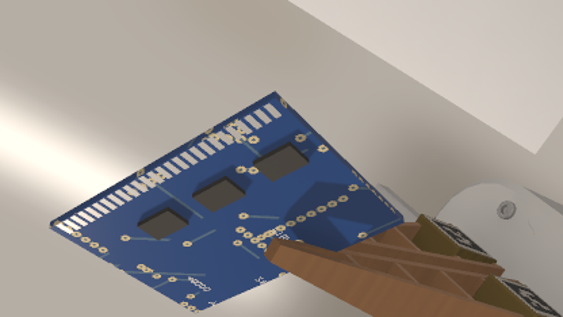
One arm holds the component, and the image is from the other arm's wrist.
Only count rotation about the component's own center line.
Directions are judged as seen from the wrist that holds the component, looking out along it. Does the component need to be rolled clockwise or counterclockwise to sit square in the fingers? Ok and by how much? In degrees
Clockwise, 30°
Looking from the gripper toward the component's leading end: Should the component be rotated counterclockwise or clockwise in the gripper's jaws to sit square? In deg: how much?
Clockwise, 30°
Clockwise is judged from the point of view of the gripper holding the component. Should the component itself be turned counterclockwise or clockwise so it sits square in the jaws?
Clockwise
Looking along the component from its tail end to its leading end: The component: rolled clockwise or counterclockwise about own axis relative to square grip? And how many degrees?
Counterclockwise, 30°
